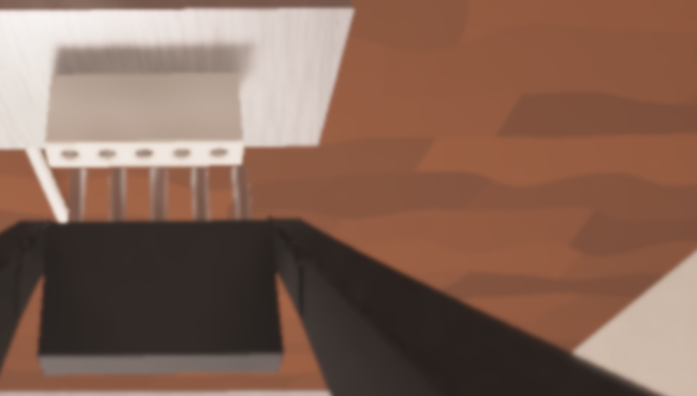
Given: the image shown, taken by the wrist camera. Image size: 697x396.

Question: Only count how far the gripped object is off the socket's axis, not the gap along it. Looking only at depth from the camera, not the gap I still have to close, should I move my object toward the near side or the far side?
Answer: Toward the far side.
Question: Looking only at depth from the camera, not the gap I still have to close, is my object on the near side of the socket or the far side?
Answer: It's on the near side.
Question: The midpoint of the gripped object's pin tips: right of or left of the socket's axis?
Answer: right
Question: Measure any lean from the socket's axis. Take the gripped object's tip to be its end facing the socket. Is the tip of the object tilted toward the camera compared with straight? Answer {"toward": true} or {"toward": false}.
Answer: {"toward": false}
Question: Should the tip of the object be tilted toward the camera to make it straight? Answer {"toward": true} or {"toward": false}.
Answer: {"toward": true}
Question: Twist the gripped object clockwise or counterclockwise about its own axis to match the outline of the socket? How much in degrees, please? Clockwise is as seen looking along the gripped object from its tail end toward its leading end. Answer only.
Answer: 0°
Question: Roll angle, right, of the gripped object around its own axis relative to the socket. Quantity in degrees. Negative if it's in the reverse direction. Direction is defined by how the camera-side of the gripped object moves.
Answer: 0
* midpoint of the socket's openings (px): (144, 154)
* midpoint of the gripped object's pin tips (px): (158, 169)
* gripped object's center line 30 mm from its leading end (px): (160, 318)
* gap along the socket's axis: 10 mm
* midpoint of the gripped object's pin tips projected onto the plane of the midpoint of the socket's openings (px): (158, 127)
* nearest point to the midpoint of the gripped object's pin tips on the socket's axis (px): (144, 195)
